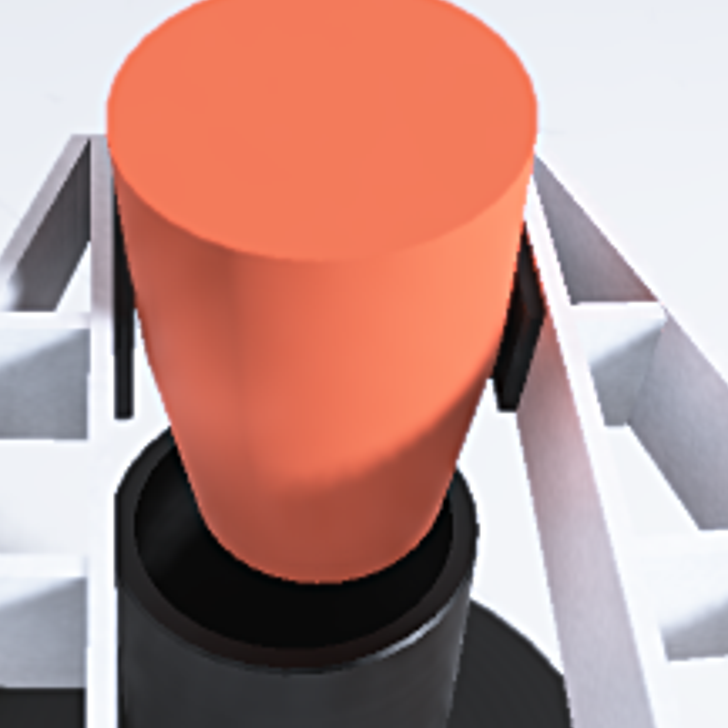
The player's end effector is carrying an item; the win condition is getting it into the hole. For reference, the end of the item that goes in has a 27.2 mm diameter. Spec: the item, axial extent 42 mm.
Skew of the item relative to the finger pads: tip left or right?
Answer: Right
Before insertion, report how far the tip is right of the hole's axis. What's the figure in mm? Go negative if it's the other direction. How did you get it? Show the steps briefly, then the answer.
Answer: Tip at [320, 478], hole at [293, 519]
Gap along the axis ≈ 6.1 mm
Pushed straight in, it lands at [317, 524]
Its miss has a component of 24.1 px right
Scale that way ≈ 11.45 px/mm
Offset = 24.1 / 11.45 = 2.1 mm
Answer: 2.1
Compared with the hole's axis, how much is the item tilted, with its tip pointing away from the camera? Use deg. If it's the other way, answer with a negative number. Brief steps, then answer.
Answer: Tip at [320, 478]
30 mm back along its center line: [322, 229]
If it were straight, that would be at [330, 205]
The difference has a component of 22.5 px towards the camera
At about 8.94 px/mm, that's 22.5 / 8.94 = 2.5 mm
Its tail end leans asin(2.5 / 30) = 5° that way, so its tip points away from the camera
Answer: 5
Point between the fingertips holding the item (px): [302, 187]
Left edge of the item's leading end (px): [196, 476]
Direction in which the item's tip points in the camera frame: [0.09, 0.78, 0.62]
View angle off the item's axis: 36°
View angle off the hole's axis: 39°
